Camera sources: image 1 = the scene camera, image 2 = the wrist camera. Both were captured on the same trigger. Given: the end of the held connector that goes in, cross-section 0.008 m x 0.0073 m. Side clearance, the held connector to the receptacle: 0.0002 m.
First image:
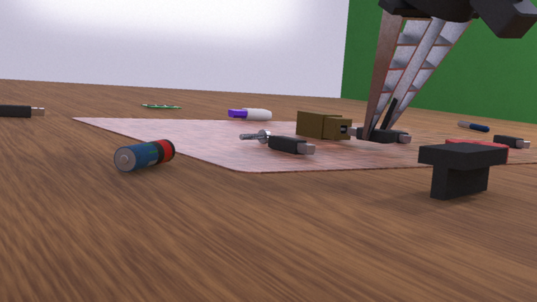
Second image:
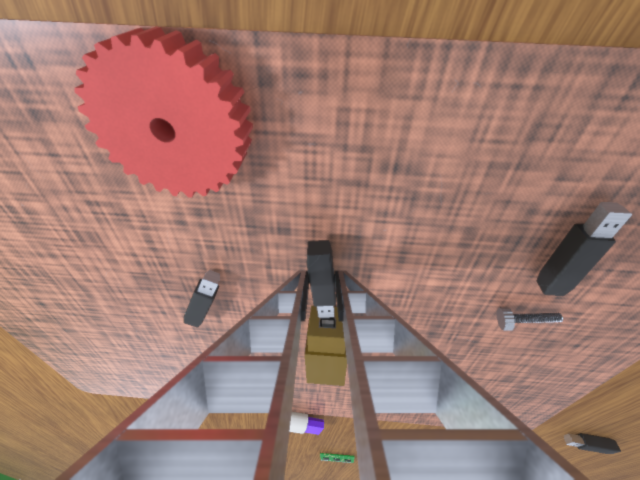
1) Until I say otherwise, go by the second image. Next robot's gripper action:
Tilt the held connector's tail end 5° right, pivoting on its leading end. Turn it 4° clockwise, as seen from its tail end. Move the held connector 0.8 mm right and 0.7 mm towards the camera. Then slide it straight in.
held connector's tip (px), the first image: (350, 131)
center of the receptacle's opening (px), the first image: (343, 129)
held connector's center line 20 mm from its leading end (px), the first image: (367, 133)
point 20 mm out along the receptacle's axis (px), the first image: (359, 132)
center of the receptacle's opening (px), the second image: (327, 321)
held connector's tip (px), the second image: (326, 311)
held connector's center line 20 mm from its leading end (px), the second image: (323, 287)
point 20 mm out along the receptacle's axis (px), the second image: (328, 298)
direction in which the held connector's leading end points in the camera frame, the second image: [0.08, 0.74, 0.67]
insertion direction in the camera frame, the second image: [0.00, 0.73, 0.68]
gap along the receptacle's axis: 7.8 mm
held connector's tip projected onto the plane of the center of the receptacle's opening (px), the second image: (326, 320)
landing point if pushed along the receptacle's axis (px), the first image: (344, 130)
